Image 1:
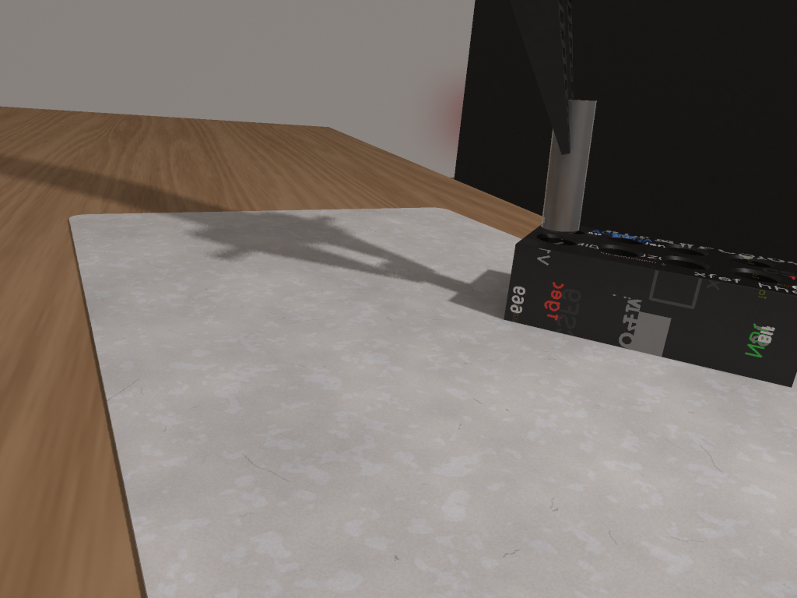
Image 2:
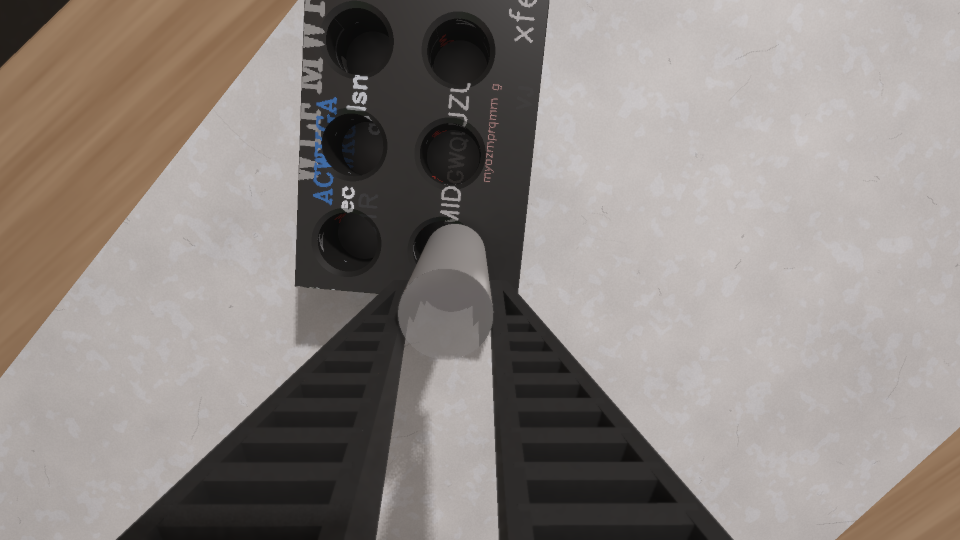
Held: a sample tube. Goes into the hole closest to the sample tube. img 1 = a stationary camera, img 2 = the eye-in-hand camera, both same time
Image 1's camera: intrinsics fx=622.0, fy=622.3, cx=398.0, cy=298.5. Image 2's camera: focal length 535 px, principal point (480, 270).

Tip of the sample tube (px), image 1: (559, 229)
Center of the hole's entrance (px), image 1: (558, 239)
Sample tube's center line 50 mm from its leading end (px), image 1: (571, 134)
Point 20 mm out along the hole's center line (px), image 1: (564, 203)
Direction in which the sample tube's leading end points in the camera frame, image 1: [-0.04, 0.95, 0.32]
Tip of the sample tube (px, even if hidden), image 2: (455, 253)
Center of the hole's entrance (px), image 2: (442, 251)
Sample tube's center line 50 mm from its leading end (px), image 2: (449, 293)
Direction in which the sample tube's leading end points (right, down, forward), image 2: [-0.02, -0.22, 0.97]
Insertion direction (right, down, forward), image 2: [-0.02, -0.17, 0.98]
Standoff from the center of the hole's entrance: 6.5 mm
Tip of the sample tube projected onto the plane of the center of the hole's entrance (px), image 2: (455, 250)
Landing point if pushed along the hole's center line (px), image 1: (557, 241)
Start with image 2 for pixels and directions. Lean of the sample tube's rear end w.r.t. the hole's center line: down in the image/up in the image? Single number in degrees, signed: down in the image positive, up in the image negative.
3
